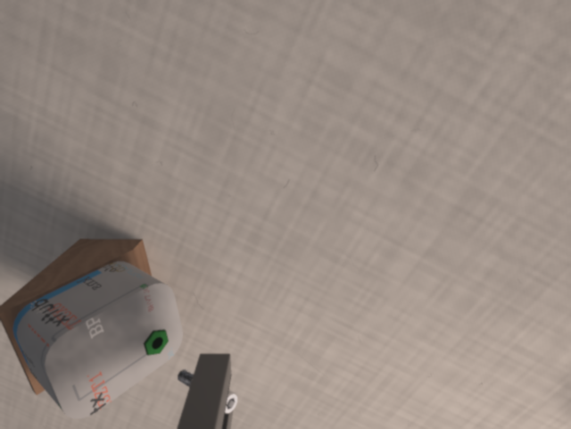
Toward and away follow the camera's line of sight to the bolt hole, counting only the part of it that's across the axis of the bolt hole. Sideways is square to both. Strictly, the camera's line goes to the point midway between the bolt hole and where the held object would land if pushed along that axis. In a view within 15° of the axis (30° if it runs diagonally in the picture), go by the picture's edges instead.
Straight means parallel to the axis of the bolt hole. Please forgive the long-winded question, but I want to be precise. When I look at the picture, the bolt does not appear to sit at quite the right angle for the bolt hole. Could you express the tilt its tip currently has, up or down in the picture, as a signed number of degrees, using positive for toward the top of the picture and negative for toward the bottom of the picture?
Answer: -4.7°
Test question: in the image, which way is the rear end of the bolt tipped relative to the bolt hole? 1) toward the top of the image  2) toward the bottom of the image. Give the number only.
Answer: 1
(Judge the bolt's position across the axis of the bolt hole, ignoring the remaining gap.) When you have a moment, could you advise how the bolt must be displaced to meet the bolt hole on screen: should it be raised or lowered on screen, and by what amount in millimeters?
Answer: Raised, 4.2 mm
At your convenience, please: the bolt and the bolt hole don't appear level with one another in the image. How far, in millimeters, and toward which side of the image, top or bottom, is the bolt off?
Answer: Toward the bottom, 4.2 mm
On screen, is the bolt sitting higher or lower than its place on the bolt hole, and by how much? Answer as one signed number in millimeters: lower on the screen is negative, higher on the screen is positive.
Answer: -4.2 mm
